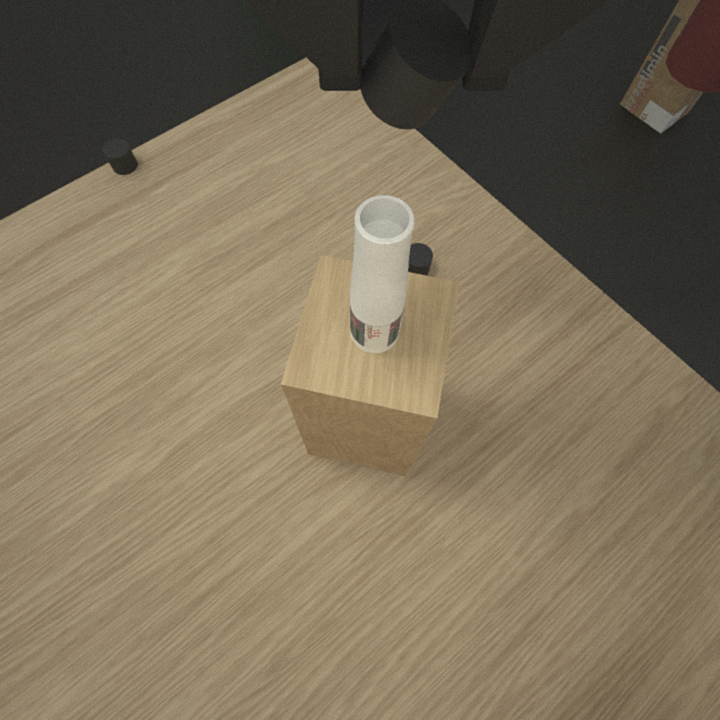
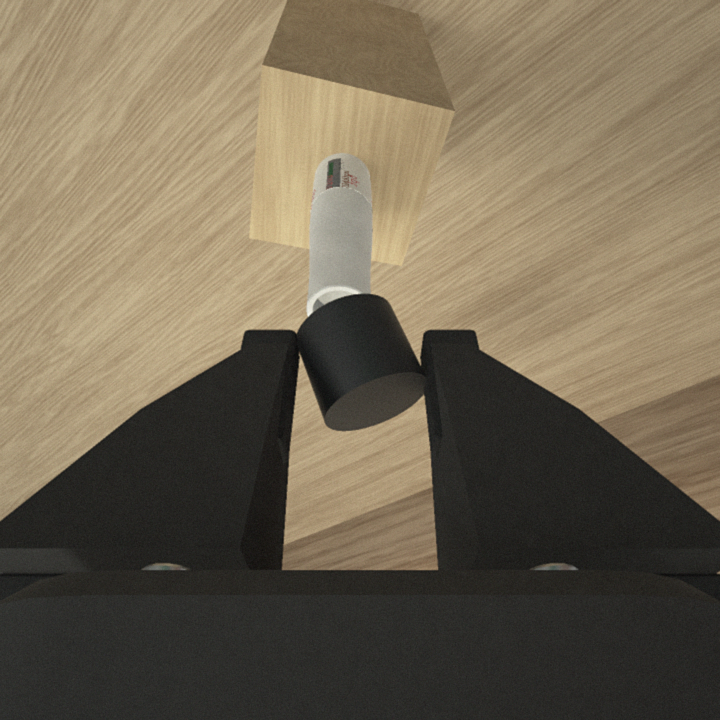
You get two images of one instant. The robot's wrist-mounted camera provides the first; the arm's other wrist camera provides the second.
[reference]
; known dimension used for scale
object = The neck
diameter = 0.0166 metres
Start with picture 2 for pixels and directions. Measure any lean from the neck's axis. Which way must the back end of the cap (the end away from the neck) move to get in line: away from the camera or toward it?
Toward it
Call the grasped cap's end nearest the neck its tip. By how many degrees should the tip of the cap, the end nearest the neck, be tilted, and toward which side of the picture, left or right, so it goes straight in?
20.3° to the right
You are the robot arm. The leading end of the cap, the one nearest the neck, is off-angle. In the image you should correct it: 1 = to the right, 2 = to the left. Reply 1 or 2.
1
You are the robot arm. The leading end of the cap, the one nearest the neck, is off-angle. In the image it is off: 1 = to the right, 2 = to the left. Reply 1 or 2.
2
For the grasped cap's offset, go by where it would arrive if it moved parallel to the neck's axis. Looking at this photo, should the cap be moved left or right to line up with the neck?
It should be moved left.
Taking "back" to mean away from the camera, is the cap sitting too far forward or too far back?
too far forward
